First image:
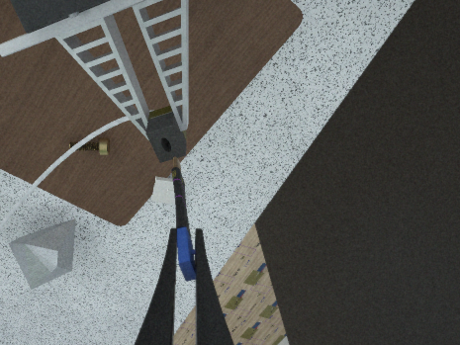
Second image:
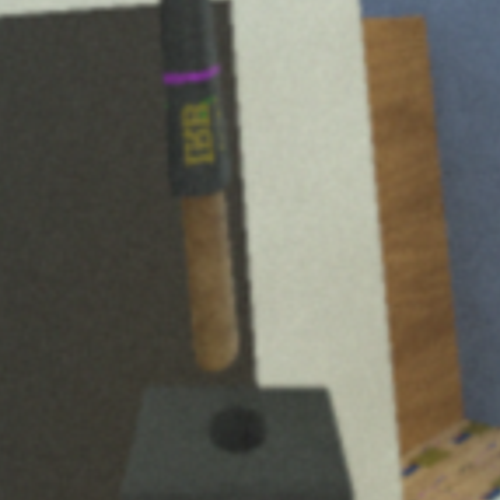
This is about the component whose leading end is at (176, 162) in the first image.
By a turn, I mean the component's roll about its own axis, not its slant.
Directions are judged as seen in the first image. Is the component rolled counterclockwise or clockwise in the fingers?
counterclockwise
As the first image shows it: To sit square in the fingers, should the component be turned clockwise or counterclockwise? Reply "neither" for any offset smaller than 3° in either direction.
clockwise
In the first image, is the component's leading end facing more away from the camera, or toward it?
away
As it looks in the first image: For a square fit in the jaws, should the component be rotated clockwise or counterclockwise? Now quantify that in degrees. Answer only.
16° clockwise
